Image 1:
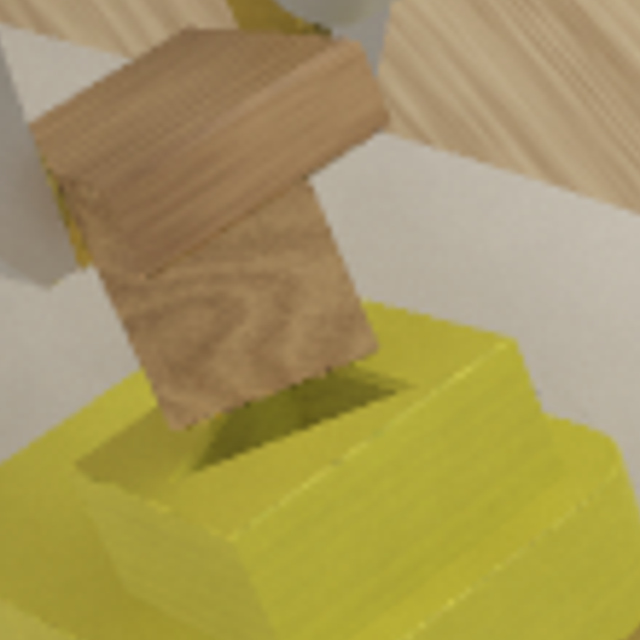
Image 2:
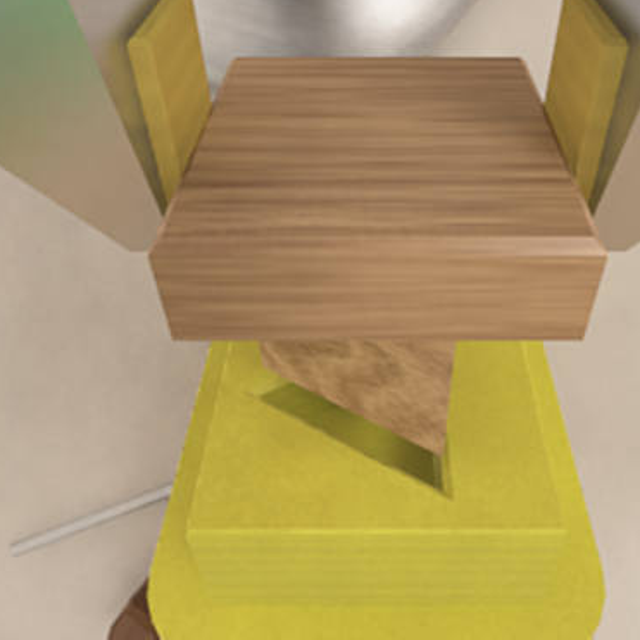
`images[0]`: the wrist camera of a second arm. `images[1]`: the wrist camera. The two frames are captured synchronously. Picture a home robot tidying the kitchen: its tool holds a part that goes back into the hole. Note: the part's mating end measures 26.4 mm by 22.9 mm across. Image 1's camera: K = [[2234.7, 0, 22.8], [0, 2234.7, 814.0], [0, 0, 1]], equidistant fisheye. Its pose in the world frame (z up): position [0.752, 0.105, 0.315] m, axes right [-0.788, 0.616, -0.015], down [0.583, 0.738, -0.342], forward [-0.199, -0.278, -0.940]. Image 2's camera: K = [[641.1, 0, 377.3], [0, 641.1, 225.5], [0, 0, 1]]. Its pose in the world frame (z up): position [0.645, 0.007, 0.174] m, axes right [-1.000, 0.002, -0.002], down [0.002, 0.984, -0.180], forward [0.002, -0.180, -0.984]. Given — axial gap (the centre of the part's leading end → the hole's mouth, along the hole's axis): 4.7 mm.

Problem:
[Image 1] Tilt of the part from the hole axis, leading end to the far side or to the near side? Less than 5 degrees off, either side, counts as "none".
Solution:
none
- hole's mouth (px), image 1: (283, 401)
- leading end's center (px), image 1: (271, 368)
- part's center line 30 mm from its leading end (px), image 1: (174, 151)
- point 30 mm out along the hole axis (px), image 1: (188, 187)
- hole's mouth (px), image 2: (376, 391)
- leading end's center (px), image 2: (377, 370)
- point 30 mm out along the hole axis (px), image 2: (375, 221)
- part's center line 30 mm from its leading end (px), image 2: (377, 185)
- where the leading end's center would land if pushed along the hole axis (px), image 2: (377, 392)
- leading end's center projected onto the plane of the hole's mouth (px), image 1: (285, 401)
